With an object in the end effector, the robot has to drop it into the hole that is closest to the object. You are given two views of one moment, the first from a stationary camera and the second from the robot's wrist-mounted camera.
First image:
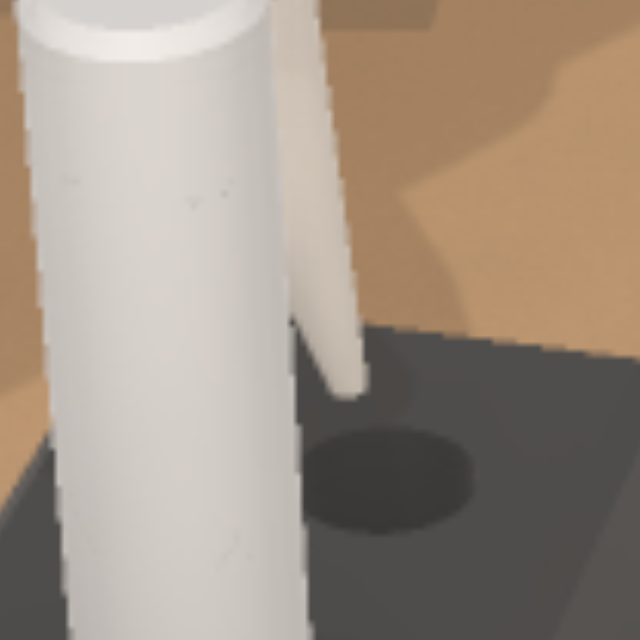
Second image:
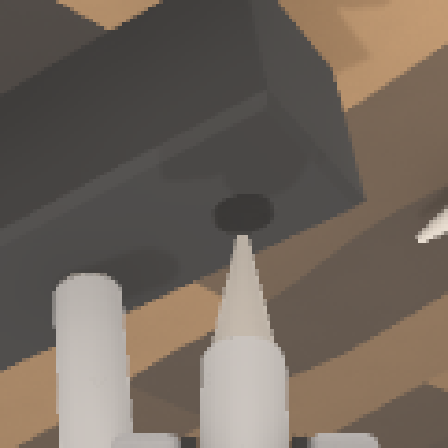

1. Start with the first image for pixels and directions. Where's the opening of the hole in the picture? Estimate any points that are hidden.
(383, 480)

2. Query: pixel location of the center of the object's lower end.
(350, 388)

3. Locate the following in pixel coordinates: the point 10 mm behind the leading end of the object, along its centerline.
(297, 221)

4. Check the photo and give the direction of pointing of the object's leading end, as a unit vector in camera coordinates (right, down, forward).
[0.29, 0.88, 0.38]

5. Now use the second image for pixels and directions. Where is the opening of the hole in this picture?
(243, 214)

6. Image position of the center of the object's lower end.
(242, 238)

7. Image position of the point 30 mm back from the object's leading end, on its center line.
(243, 394)

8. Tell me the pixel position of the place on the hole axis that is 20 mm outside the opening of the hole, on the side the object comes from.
(261, 325)

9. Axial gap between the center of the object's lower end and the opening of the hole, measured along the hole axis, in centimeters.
0.55 cm

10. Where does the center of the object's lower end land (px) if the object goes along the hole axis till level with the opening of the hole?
(237, 209)

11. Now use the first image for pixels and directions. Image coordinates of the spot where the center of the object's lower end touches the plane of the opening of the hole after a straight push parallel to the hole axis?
(355, 477)

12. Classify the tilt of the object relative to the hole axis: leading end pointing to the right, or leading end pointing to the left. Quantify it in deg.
right, 13°

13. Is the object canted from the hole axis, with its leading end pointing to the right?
yes

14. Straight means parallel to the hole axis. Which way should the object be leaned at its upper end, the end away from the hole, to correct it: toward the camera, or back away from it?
Toward the camera

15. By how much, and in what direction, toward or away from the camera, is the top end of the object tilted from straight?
5° away from the camera

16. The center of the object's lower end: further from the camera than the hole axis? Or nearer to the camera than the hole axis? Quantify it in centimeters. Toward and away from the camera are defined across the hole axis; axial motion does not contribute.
further, 0.03 cm

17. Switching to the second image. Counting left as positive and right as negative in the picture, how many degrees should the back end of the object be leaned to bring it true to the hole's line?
-6°
